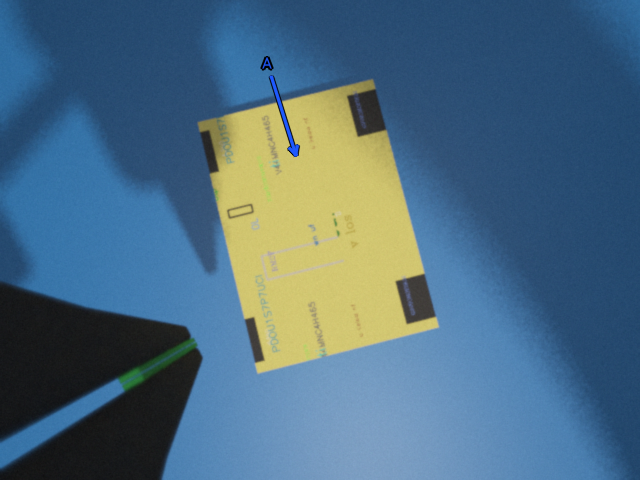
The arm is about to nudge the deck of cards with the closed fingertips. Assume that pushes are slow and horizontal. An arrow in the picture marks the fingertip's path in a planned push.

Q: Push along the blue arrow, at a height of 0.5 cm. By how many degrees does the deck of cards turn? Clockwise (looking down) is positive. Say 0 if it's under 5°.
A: 0
